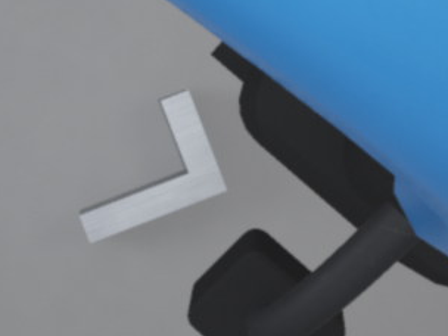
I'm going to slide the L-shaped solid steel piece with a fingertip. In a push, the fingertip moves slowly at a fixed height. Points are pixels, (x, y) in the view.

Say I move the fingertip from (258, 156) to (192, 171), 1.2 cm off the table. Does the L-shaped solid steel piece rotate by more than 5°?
No.
